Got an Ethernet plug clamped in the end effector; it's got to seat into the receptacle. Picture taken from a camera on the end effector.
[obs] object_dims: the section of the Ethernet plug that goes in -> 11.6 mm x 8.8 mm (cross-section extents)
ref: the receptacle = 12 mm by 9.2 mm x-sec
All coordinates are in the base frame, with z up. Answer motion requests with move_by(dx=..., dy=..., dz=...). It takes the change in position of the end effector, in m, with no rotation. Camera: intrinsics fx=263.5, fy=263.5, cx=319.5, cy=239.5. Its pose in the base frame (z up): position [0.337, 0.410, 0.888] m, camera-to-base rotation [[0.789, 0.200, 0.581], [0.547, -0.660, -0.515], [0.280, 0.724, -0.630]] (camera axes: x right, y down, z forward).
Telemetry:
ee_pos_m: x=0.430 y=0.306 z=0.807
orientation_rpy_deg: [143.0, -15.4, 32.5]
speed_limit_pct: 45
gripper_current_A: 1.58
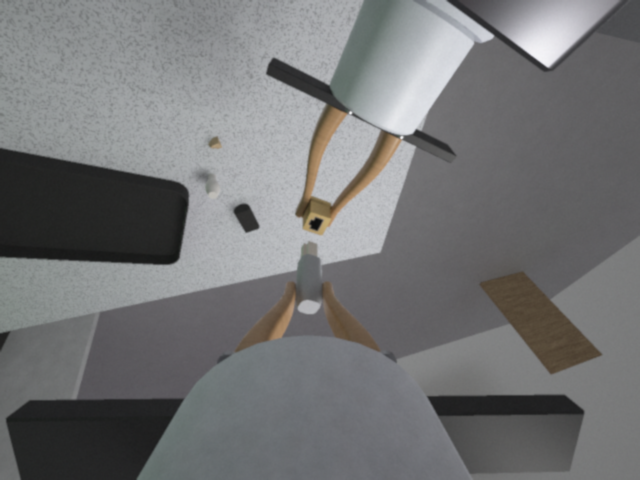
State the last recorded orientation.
[143.0, -15.4, 32.5]
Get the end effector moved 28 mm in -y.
move_by(dx=0.000, dy=-0.028, dz=0.000)
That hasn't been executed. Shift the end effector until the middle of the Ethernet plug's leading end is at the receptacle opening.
move_by(dx=0.013, dy=0.003, dz=-0.026)
